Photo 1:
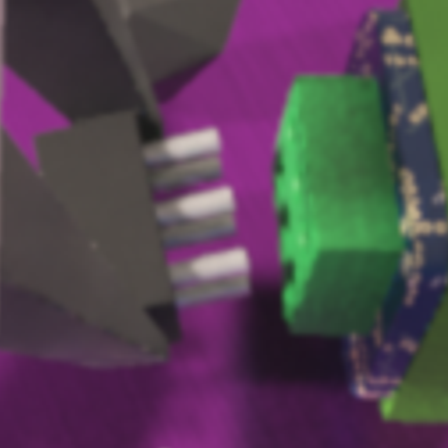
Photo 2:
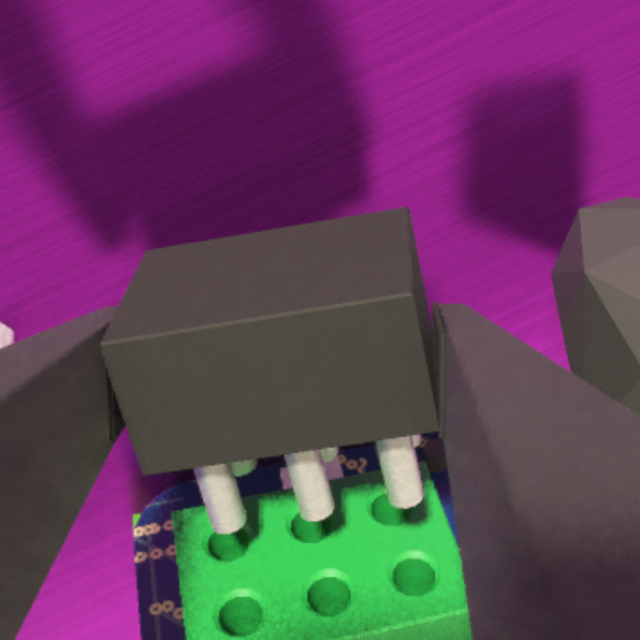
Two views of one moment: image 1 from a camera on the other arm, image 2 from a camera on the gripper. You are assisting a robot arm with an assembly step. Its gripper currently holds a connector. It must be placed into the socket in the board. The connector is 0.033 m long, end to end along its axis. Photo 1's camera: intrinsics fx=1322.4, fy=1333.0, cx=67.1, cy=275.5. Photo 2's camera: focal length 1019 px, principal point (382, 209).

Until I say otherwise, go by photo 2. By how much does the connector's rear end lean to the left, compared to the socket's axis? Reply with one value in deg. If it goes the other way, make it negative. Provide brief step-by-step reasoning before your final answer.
Leading end at (320, 480)
30 mm back along its center line: (271, 291)
If it were straight, that would be at (312, 312)
The difference has a component of 41.5 px to the left
At about 8.08 px/mm, that's 41.5 / 8.08 = 5.1 mm
Its rear end leans asin(5.1 / 30) = 10° that way, so its leading end points to the right
So: 10
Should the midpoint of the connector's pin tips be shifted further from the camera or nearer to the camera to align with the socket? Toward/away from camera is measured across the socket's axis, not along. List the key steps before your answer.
Photo 2: leading end at (320, 480), socket at (319, 556)
Photo 1: leading end at (232, 212), socket at (291, 204)
Let g be the gap along the axis, d the offset away from photo 2's camera, and s the offset to the right in photo 2
s ≈ 0.5 mm
In photo 2 it looks 9.9 mm out along the axis: 0.6 g + 0.8 d = 9.9
In photo 1 it looks 10.7 mm out along the axis: 0.98 g + 0.17 d + 0.09 s = 10.7
Solving: g = 10.0 mm, d = 4.9 mm
So: Nearer
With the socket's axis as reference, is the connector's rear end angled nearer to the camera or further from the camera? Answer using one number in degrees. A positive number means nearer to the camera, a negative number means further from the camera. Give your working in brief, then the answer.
If it were straight, the connector would be seen about 41° from end-on
It's seen about 53° from end-on
Its rear end leans 53 - 41 = 12° further from the camera, so its leading end points nearer to the camera
So: -12
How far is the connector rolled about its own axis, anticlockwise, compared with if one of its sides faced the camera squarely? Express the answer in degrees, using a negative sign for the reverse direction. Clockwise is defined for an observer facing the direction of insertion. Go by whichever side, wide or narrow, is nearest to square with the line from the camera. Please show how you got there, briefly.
Across its leading end, its midline runs from (224, 494) to (417, 465)
Square to the camera, that would run from (223, 508) to (414, 452)
So it's rolled about 13° clockwise
So: -13
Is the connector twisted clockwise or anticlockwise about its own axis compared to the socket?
Clockwise
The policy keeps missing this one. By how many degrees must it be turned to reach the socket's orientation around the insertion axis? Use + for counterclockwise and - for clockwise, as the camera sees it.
14°
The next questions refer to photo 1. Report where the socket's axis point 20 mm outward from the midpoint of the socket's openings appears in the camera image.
(182, 201)
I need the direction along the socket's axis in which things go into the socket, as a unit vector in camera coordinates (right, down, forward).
[1.00, 0.02, 0.03]
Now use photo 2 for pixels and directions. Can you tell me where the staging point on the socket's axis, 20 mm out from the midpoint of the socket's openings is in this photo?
(315, 457)
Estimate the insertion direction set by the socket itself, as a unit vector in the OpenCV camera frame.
[0.00, 0.83, 0.56]
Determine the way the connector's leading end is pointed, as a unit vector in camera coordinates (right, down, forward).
[0.18, 0.90, 0.39]
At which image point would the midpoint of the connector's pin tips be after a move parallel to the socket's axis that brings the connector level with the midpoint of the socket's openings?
(322, 527)
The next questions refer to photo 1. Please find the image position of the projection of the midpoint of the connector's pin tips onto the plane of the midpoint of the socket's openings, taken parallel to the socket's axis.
(286, 213)
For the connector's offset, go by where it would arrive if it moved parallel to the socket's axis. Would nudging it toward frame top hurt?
No
